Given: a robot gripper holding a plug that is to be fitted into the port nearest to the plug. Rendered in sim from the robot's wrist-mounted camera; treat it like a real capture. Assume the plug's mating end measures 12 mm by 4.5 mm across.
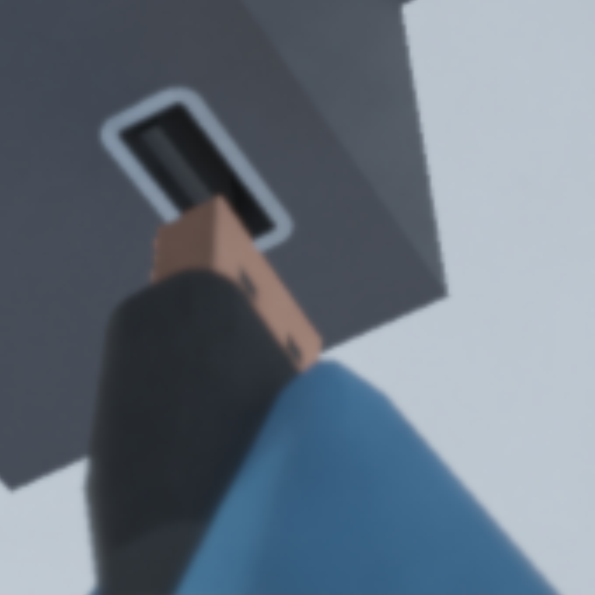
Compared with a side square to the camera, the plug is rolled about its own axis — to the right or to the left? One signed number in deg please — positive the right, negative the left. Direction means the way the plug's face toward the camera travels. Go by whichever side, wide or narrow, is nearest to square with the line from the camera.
-33
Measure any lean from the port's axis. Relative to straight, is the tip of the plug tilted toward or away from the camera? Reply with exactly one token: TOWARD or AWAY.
AWAY
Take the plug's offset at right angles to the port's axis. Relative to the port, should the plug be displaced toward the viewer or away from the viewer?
Away from the viewer
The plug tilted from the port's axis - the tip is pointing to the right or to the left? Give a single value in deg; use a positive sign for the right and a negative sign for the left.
2
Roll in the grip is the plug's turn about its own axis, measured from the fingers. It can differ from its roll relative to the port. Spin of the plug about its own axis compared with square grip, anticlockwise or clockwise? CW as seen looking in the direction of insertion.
clockwise
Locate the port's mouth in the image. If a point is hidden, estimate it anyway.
[198, 181]
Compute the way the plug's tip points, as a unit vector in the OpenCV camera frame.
[-0.03, -0.52, 0.86]
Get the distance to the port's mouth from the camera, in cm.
12.6 cm
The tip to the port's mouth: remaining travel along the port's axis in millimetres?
12.2 mm
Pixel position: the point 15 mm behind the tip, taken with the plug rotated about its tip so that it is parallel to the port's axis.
[246, 461]
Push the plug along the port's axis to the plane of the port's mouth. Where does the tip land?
[235, 162]
